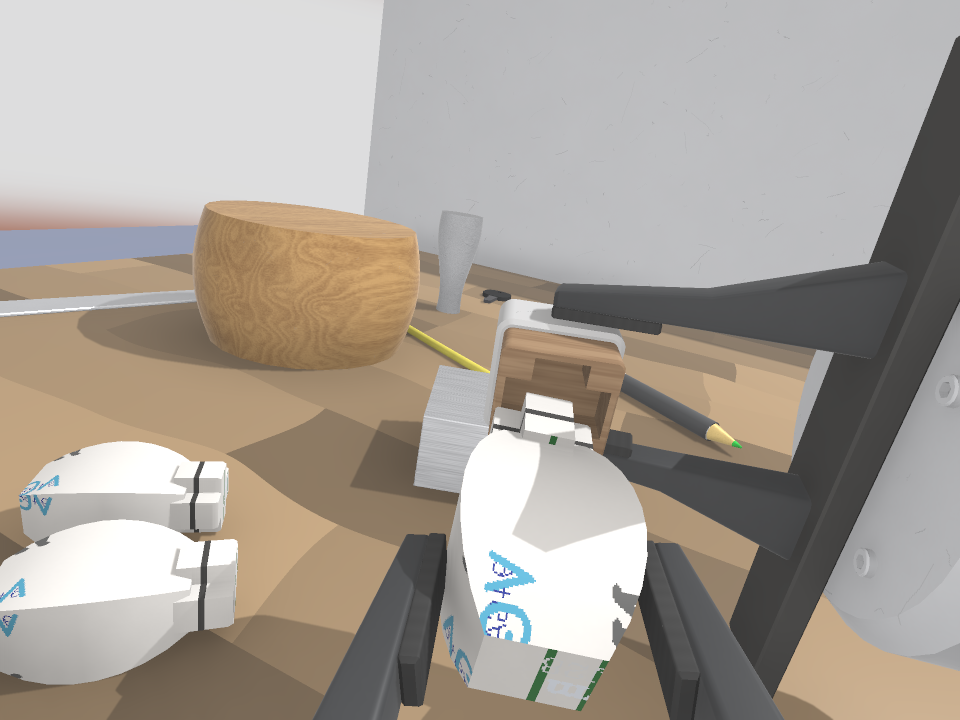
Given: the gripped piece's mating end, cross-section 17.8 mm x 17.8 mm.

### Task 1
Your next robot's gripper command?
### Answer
Swing the gripped piece's rear end 7° toward the camera, pivoting on its leading end. Turn it 4° counterclockwise, as seen from its rear end. Move the gripped piece 3.1 mm right and 4.3 mm toward the camera. Then slide it straight in.
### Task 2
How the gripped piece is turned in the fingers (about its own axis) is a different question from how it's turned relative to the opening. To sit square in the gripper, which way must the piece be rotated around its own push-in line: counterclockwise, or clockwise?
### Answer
It must be rotated counterclockwise, by 12 degrees.
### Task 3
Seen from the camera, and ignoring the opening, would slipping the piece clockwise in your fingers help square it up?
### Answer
No
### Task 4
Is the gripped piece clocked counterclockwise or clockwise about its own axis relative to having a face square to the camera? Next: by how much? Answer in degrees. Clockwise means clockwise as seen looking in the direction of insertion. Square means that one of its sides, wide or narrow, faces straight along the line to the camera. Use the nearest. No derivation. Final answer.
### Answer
Clockwise, 13°
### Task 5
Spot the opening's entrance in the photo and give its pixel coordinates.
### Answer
[553, 408]
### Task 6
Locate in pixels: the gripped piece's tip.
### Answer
[537, 432]
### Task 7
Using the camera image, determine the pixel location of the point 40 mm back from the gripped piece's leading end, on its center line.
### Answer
[535, 632]
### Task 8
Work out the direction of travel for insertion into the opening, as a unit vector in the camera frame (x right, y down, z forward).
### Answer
[0.10, -0.40, 0.91]
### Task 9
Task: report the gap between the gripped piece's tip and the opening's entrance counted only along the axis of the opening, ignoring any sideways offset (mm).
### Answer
1.2 mm
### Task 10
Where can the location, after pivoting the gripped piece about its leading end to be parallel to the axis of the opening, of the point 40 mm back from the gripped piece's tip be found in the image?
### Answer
[541, 607]
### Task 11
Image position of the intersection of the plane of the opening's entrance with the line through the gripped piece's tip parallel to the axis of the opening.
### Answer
[537, 429]
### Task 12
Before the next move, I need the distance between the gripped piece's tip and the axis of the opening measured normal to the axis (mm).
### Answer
5.3 mm
